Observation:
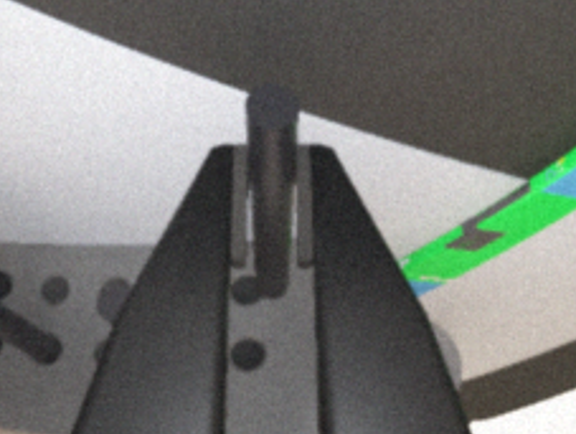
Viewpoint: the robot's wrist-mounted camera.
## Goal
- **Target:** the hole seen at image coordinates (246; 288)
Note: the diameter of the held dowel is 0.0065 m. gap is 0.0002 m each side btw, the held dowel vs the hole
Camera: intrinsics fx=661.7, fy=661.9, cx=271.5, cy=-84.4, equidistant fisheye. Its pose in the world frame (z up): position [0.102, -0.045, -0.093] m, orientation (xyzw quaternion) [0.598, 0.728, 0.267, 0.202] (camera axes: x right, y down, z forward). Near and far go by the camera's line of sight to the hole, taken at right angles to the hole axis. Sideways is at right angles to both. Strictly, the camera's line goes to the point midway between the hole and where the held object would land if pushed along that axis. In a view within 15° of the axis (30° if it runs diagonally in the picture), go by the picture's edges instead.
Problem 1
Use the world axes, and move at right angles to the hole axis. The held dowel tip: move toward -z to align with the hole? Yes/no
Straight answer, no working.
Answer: yes

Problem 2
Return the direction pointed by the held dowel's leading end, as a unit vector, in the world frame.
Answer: [0.98, 0.20, 0.00]

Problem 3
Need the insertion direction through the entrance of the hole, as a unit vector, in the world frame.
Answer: [0.94, 0.34, 0.00]

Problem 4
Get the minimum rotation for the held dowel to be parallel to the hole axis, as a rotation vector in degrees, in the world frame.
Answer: [0, 0, 8]

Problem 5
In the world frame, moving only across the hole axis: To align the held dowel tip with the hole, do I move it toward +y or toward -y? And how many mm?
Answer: 5.9 mm -y

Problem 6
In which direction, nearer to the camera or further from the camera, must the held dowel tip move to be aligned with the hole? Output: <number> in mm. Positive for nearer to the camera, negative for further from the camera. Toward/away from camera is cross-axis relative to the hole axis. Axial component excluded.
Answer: -4.1

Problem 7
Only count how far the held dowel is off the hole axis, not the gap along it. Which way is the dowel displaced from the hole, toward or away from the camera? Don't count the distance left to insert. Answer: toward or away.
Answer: toward

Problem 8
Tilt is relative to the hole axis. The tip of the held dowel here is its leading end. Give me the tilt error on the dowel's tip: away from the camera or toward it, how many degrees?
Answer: Away from the camera, 3.6°

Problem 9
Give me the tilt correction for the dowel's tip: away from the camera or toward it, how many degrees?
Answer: Toward the camera, 3.6°

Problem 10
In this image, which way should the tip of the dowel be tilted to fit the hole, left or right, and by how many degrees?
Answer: Right, 7.3 degrees

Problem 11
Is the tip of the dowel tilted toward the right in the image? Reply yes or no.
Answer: no

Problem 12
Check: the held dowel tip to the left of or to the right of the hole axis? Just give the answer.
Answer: right
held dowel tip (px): (271, 284)
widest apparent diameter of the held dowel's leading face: 33 px
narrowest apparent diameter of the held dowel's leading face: 29 px
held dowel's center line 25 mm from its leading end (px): (271, 237)
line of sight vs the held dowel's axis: 18.8°
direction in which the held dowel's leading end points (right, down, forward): [0.00, 0.77, 0.63]
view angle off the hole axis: 21.0°
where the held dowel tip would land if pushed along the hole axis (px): (276, 294)
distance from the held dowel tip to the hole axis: 6.5 mm
